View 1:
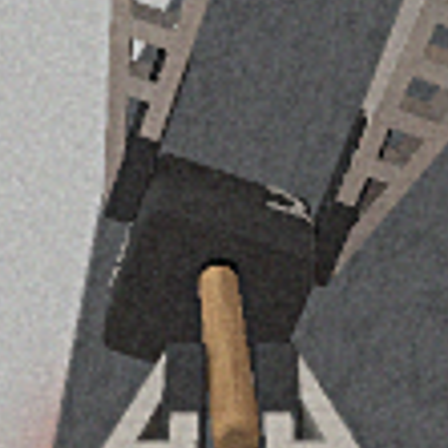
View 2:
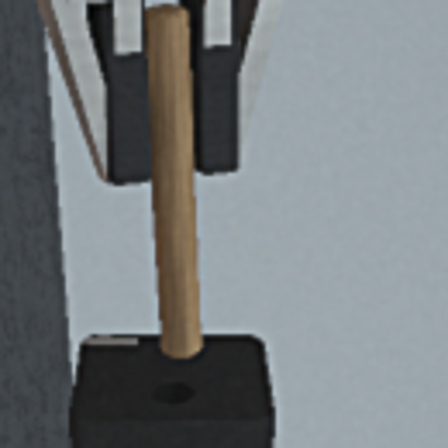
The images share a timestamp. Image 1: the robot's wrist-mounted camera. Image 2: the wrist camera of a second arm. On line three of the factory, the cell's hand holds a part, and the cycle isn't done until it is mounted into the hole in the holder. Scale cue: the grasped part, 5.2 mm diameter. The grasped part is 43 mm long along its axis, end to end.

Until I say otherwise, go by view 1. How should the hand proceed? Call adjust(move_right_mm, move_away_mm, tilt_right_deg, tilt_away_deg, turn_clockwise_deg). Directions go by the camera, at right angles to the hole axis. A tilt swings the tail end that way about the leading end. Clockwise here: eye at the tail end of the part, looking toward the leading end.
adjust(0.2, 2.7, -3, 1, 0)
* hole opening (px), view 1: (220, 274)
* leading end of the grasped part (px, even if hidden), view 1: (218, 280)
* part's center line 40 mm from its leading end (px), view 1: (235, 430)
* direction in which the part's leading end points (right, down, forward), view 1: [-0.08, -0.36, 0.93]
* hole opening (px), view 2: (173, 392)
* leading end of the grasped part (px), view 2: (181, 350)
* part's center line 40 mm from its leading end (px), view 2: (165, 36)
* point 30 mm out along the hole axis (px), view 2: (173, 177)
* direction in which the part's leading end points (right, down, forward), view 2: [0.05, 0.86, 0.51]
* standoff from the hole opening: 8 mm
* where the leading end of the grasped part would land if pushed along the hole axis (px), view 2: (181, 402)
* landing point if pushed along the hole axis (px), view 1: (218, 257)
